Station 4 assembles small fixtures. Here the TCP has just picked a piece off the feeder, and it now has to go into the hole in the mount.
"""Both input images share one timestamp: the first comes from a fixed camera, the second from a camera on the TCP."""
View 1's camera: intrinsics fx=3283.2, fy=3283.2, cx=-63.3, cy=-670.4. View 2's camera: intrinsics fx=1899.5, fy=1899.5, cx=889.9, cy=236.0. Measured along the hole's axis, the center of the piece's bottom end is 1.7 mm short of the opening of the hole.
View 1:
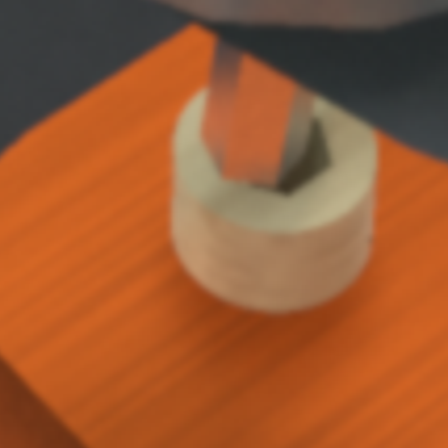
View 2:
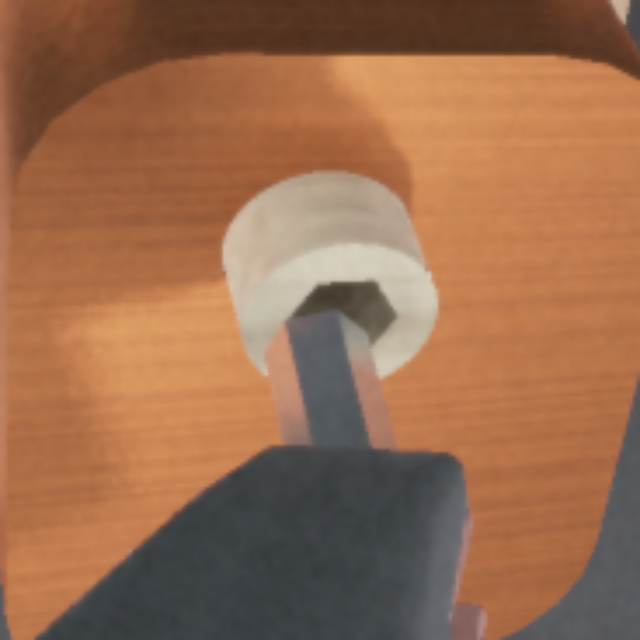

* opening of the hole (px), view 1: [275, 148]
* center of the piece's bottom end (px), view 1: [251, 147]
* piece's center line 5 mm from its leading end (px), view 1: [260, 100]
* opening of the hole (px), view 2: [341, 319]
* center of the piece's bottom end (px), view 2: [314, 339]
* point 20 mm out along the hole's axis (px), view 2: [411, 540]
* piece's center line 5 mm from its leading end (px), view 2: [328, 397]
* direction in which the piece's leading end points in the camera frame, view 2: [-0.36, -0.70, 0.62]
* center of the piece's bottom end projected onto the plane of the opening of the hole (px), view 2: [309, 321]
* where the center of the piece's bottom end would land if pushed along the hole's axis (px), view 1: [250, 165]
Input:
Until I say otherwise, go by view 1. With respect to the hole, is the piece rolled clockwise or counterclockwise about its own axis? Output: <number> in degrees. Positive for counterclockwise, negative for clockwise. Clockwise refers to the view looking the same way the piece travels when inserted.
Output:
13
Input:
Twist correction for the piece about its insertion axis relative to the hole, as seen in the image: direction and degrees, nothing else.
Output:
clockwise 13°
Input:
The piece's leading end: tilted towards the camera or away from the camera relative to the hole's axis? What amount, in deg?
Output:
5 degrees away
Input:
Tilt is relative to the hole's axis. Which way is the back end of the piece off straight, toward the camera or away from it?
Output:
Toward the camera, by 5°.
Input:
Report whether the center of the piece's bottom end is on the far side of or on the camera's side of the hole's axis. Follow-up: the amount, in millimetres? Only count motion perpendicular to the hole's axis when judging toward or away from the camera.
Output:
1.4 mm to the camera's side
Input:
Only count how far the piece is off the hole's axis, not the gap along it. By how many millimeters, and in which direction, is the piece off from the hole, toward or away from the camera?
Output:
1.4 mm toward the camera
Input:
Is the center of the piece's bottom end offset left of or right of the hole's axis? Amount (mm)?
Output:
1.5 mm left
